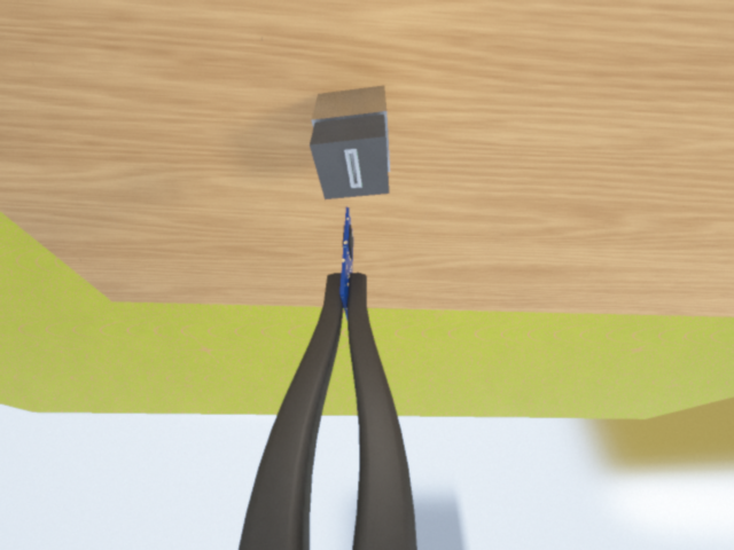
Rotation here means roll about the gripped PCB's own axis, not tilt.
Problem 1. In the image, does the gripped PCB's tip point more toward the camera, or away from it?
away
